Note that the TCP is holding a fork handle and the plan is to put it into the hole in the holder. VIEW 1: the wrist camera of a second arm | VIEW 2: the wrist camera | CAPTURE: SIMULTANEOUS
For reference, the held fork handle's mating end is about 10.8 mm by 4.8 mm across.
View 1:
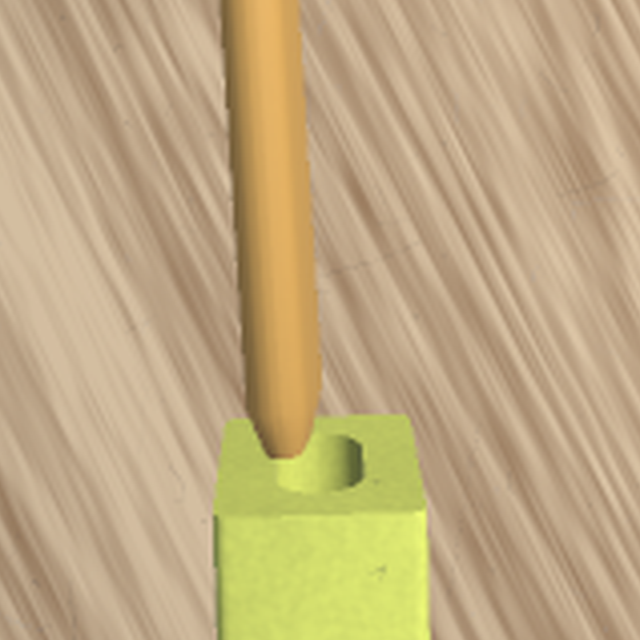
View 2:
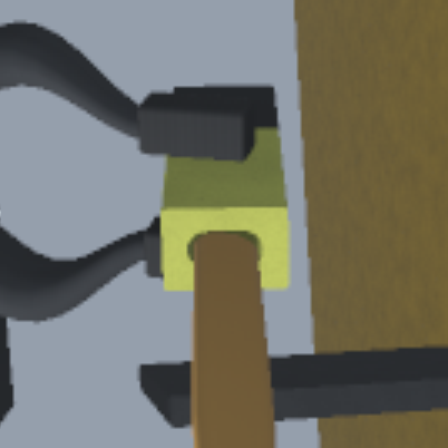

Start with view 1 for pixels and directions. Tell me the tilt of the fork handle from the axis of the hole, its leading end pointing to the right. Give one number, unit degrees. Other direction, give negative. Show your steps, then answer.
Leading end at [288, 445]
30 mm back along its center line: [264, 63]
If it were straight, that would be at [277, 63]
The difference has a component of 13.3 px to the left
At about 13.07 px/mm, that's 13.3 / 13.07 = 1.0 mm
Its rear end leans asin(1.0 / 30) = 2° that way, so its leading end points to the right
Answer: 2

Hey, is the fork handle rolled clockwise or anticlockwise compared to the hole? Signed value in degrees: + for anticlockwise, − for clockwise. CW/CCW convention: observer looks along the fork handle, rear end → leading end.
-11

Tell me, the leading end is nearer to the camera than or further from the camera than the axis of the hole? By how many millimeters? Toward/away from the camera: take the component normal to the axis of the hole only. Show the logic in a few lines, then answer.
View 1: leading end at [288, 445], hole at [318, 461]
View 2: leading end at [225, 241], hole at [225, 249]
Let g be the gap along the axis, d the offset away from view 1's camera, and s the offset to the right in view 1
s ≈ -2.3 mm
In view 1 it looks 1.3 mm out along the axis: 0.94 g + 0.34 d = 1.3
In view 2 it looks 0.0 mm across the axis (right is positive): 1.0 d + 0.03 s = 0.0
Solving: g = 1.4 mm, d = 0.1 mm
Answer: Further, 0.1 mm

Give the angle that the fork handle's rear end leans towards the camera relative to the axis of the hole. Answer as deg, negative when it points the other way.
-1

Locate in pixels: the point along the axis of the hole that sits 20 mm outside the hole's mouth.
[311, 209]

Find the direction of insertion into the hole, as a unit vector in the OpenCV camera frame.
[0.03, 1.00, 0.09]

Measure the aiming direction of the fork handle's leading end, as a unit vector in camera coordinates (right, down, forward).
[0.06, 1.00, 0.08]

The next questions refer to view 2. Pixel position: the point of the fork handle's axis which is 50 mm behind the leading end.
[232, 393]

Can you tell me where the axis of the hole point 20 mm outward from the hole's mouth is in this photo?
[225, 306]

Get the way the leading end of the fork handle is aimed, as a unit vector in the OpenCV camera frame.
[0.02, -0.30, 0.95]

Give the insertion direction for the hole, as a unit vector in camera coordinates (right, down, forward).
[0.03, -0.33, 0.94]

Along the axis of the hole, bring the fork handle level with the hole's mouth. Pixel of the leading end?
[225, 237]

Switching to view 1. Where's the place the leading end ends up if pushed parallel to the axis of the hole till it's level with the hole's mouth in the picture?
[289, 462]
